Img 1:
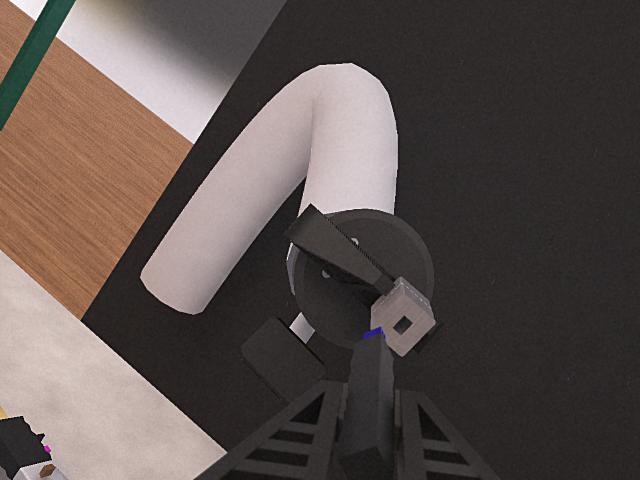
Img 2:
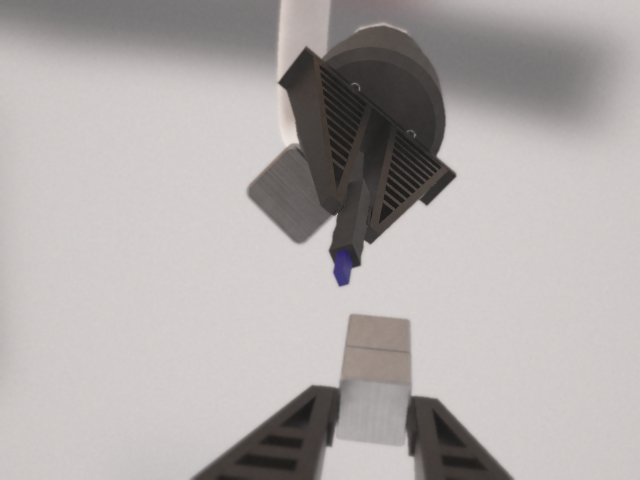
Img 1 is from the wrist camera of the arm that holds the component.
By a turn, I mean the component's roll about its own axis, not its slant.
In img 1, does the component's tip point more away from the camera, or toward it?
Away
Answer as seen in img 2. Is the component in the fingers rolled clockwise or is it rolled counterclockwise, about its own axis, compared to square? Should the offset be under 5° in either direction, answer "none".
Clockwise
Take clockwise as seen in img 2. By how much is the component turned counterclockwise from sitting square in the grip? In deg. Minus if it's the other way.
-29.6
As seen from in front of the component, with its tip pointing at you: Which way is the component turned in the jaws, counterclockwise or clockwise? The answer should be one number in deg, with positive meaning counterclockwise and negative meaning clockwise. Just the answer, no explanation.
-29.6
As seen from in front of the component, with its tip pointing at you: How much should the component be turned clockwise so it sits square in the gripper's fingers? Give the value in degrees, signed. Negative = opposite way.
-29.6
